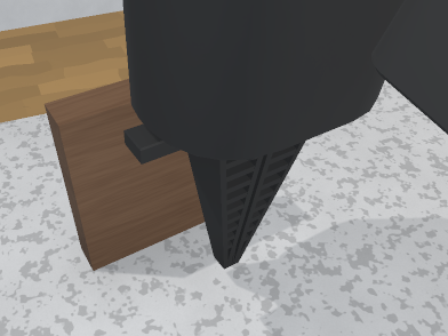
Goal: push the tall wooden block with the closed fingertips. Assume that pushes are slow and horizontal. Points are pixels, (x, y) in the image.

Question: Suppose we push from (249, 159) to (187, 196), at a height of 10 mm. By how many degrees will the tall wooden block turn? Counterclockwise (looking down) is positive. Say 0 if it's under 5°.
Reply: 0

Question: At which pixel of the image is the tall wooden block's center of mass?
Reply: (142, 173)

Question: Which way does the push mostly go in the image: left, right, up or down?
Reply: left
